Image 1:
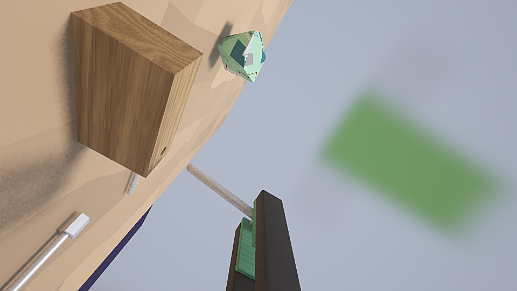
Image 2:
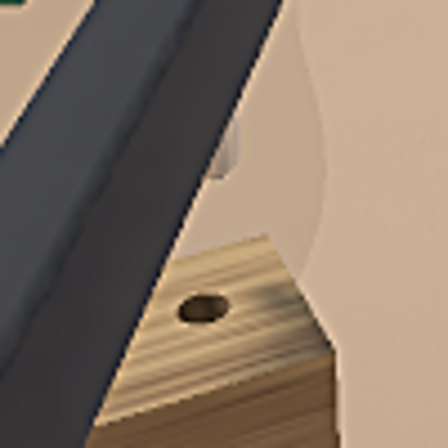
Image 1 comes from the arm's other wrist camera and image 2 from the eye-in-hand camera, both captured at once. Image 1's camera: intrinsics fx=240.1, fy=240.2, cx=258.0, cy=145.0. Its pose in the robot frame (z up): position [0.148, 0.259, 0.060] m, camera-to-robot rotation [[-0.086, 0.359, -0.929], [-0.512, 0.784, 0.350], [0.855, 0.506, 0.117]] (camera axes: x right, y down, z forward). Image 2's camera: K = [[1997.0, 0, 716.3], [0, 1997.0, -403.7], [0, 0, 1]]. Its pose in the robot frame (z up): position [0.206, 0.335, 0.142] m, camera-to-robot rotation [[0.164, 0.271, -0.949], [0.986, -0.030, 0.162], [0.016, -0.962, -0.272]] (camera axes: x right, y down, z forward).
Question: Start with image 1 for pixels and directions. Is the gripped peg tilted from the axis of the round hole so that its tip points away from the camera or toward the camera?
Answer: away
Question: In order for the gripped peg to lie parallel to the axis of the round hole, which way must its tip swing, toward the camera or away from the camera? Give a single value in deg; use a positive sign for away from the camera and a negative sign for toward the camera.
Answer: -8
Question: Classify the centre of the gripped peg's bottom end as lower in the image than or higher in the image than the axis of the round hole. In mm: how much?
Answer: lower, 0.2 mm
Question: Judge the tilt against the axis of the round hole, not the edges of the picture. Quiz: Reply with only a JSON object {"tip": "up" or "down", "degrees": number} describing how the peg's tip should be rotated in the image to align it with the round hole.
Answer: {"tip": "down", "degrees": 7}
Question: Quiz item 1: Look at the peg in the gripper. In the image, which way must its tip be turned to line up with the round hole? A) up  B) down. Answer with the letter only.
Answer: B
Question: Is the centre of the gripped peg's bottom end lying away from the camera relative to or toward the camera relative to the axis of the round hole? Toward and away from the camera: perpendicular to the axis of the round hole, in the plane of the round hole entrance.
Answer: away
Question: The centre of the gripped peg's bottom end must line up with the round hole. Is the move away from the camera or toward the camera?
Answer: toward
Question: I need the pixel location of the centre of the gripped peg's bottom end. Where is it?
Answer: (187, 165)
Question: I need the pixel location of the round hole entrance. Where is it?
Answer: (163, 151)
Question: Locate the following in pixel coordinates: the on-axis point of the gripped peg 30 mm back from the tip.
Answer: (241, 205)
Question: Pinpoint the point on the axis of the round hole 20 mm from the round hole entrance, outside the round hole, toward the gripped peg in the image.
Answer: (204, 174)
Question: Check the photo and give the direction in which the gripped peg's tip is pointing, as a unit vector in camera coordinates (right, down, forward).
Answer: [-0.81, -0.59, 0.05]
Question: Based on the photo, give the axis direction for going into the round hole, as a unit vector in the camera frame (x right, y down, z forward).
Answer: [-0.85, -0.51, -0.12]
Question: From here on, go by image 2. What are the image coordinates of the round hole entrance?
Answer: (203, 308)
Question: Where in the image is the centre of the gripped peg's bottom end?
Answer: (215, 173)
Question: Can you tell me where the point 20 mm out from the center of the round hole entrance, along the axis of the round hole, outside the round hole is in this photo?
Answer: (190, 95)
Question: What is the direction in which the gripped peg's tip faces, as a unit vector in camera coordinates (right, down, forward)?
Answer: [-0.08, 0.90, 0.44]
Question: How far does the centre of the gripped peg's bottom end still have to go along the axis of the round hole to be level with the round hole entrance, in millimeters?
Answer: 11.6 mm
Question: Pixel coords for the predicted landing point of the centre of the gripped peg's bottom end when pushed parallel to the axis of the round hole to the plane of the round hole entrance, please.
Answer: (222, 294)
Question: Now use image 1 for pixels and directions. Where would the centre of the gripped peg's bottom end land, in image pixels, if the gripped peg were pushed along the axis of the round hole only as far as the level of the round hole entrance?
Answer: (163, 152)
